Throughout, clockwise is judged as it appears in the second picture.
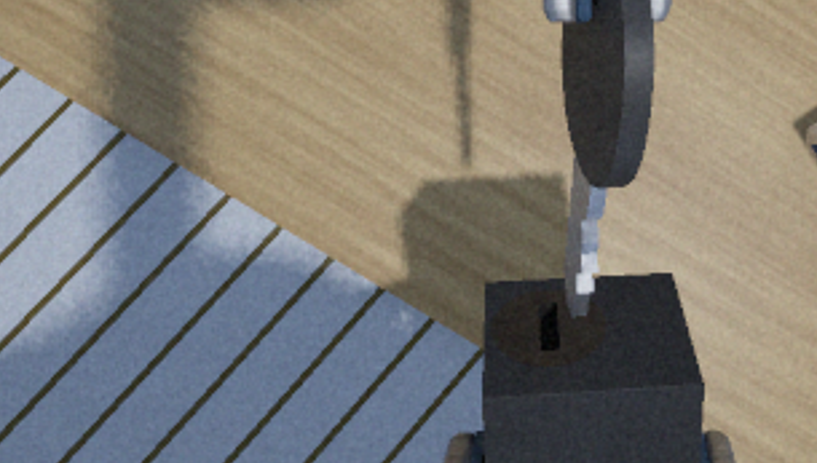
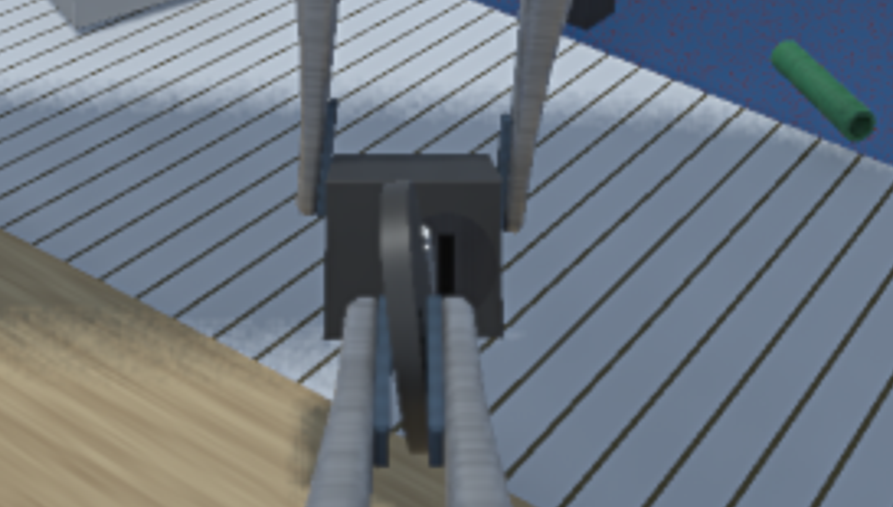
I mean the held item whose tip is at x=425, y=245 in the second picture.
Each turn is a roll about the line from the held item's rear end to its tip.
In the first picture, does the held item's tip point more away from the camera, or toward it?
away
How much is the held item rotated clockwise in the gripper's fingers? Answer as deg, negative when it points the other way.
-8
